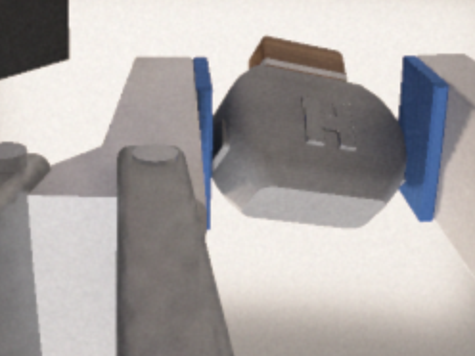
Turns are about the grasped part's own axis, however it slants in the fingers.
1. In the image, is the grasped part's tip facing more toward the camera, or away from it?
Away

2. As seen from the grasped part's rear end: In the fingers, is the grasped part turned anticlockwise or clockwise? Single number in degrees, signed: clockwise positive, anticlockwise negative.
+18
